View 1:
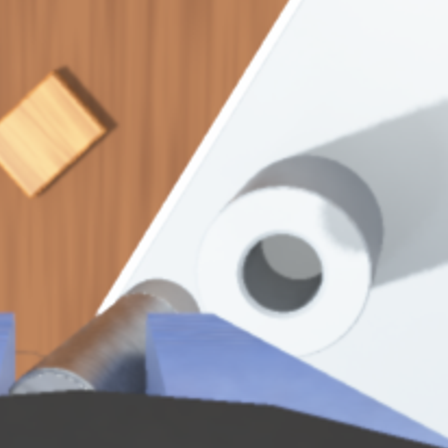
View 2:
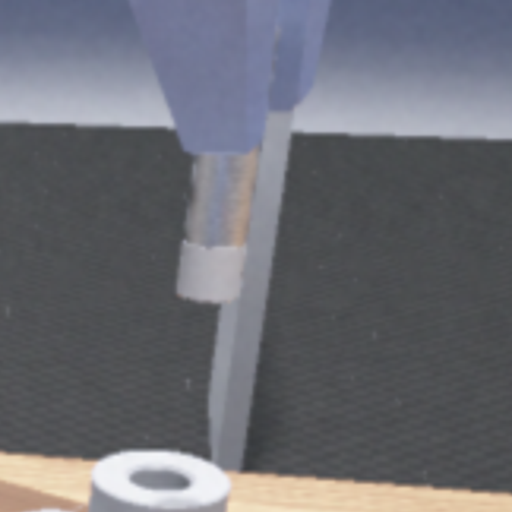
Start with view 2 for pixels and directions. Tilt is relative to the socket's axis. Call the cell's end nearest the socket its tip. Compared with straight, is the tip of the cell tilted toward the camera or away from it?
The tip is tilted 3° toward the camera.
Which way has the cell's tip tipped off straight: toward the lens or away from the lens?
Toward the lens, by 3°.
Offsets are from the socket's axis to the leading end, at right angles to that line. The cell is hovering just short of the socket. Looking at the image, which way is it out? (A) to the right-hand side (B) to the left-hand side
A
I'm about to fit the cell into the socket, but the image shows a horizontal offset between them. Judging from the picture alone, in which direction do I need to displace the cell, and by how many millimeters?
Left, 4.0 mm.
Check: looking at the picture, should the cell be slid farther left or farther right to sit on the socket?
Farther left
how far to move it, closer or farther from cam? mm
closer, 10.6 mm
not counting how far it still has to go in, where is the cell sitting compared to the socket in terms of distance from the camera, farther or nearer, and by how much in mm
farther, 10.6 mm
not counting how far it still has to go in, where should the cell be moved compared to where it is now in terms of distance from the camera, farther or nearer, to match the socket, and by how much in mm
nearer, 10.6 mm
